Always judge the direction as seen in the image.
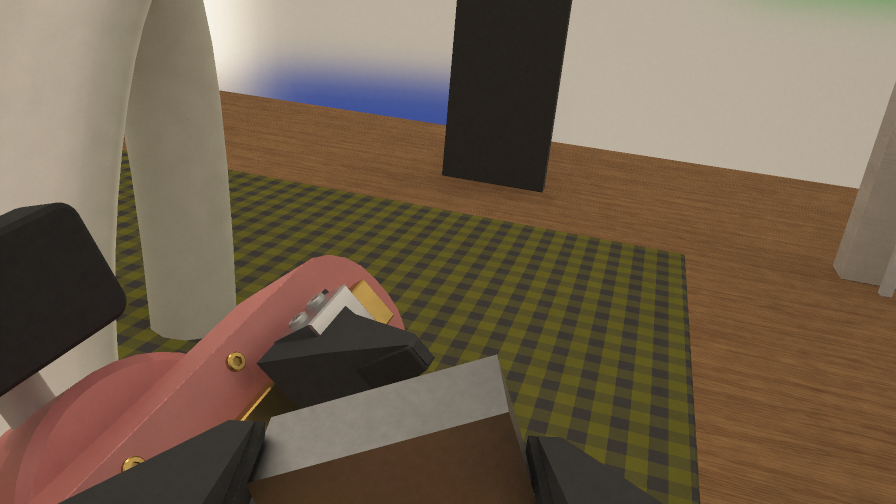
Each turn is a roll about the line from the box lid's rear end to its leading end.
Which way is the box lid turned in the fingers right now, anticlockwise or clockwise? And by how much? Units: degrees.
Anticlockwise, 21.4°
